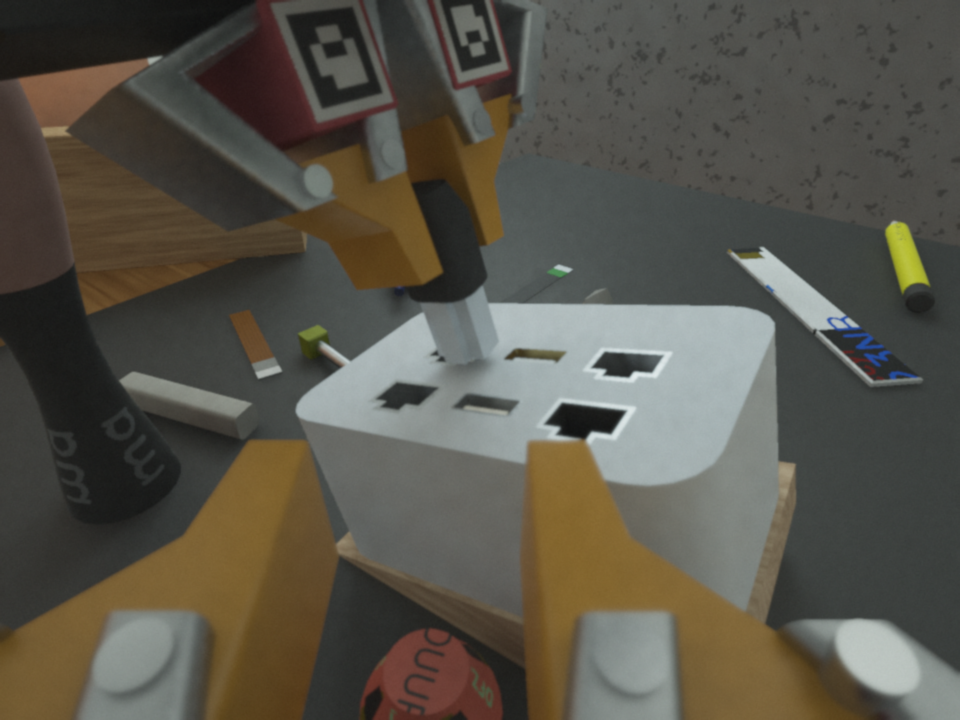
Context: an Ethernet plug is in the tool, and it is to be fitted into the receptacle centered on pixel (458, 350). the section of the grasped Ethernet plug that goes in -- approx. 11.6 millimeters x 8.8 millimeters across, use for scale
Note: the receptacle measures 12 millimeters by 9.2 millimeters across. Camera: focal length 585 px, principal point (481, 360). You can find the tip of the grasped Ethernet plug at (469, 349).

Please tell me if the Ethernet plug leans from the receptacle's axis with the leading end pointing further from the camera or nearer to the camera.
further
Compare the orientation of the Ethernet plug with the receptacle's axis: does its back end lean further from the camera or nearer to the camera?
nearer
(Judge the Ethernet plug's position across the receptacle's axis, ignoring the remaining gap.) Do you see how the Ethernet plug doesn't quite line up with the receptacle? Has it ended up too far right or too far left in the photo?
It's ended up too far right.
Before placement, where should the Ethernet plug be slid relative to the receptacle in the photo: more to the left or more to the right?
It should be slid more to the left.
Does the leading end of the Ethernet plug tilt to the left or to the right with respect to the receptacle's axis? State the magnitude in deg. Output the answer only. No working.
right, 2°
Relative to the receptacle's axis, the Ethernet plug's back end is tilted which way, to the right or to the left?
left
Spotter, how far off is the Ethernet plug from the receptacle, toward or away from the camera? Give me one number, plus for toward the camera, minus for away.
+6.6 mm
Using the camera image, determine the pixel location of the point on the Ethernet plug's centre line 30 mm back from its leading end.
(425, 217)
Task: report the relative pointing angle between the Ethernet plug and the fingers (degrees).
9°
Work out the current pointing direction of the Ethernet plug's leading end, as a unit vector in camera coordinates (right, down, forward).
[0.26, 0.81, 0.52]
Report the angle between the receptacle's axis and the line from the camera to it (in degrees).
66°
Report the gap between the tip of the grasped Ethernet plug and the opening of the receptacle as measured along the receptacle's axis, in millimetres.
2.3 mm
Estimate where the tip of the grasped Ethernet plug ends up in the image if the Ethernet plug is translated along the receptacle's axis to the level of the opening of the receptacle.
(472, 359)
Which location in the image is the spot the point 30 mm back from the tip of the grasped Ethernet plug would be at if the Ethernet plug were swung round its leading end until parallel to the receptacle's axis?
(430, 212)
